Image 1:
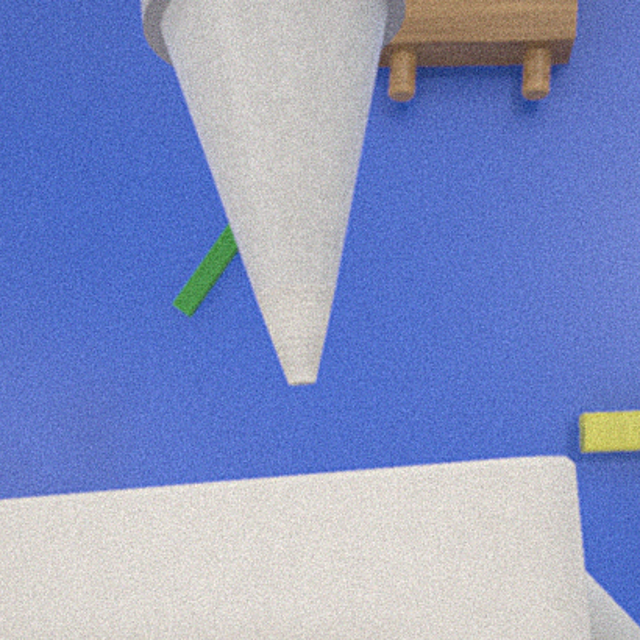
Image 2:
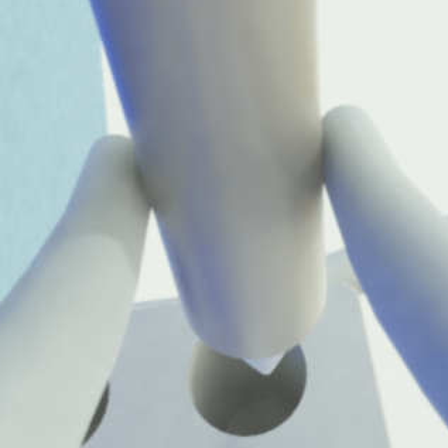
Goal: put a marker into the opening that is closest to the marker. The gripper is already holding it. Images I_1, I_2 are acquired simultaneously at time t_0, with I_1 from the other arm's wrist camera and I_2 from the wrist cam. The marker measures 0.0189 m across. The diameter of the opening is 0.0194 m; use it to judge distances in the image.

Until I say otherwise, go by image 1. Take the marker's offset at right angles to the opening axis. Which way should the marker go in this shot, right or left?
It should go right.

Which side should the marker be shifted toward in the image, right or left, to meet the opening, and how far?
Right, 3.3 mm

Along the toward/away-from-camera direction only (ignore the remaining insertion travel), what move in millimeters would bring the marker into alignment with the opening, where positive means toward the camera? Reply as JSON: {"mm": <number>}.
{"mm": -3.3}

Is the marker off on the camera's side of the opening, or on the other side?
the camera's side

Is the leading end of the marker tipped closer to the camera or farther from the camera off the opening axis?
farther

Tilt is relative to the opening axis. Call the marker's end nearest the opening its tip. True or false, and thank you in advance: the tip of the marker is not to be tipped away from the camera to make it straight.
True

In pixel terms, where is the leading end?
(302, 383)

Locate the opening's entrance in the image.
(355, 487)

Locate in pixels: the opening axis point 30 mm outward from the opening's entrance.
(325, 97)

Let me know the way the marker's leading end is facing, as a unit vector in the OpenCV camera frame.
[0.08, 1.00, -0.03]

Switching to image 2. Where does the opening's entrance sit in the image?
(246, 372)

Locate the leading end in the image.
(265, 368)

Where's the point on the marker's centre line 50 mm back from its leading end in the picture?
(235, 180)

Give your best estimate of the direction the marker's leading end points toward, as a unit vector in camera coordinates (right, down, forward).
[0.12, 0.70, 0.70]

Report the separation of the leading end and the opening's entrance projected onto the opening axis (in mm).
7.6 mm

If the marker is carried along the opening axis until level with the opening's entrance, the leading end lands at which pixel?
(270, 387)

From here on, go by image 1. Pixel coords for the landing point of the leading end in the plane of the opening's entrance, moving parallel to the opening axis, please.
(309, 488)
